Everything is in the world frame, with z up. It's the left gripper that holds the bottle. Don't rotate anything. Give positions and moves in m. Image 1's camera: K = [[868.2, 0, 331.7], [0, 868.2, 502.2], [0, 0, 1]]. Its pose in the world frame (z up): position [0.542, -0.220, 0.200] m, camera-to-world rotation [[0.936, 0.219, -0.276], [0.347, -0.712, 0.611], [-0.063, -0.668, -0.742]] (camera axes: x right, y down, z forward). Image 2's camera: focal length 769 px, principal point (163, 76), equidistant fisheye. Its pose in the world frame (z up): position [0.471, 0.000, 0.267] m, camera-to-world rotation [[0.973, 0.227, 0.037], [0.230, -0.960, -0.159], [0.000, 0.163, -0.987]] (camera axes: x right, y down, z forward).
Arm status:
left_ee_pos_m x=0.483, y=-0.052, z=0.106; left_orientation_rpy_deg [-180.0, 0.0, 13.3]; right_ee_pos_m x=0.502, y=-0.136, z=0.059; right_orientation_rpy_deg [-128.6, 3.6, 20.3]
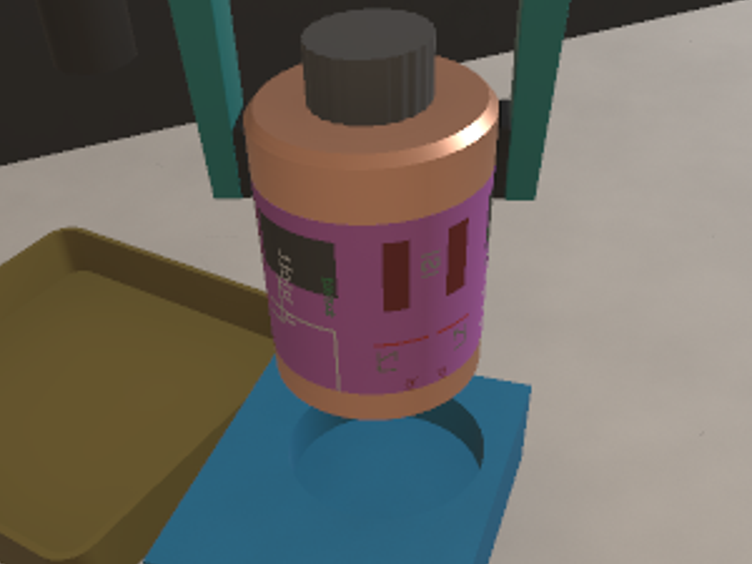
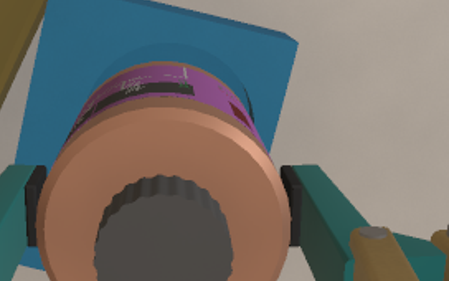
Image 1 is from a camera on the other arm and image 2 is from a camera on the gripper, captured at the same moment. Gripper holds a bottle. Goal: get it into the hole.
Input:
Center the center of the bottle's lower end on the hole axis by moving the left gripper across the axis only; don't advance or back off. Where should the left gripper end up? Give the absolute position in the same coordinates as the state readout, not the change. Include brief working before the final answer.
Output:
Now at x=0.483, y=-0.052, z=0.106
Move by x=0.002, y=0.000, z=0.000
x: 0.483 + 0.002 = 0.485
y: -0.052 + 0.000 = -0.052
z: 0.106 + 0.000 = 0.106
So: x=0.485, y=-0.052, z=0.106
